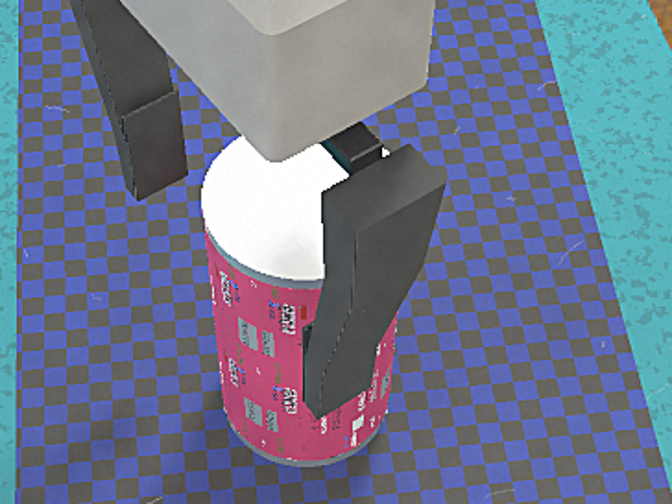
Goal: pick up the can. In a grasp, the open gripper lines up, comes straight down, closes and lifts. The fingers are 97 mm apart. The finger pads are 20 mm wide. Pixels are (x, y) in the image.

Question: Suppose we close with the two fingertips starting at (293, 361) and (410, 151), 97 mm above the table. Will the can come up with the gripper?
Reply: Yes.
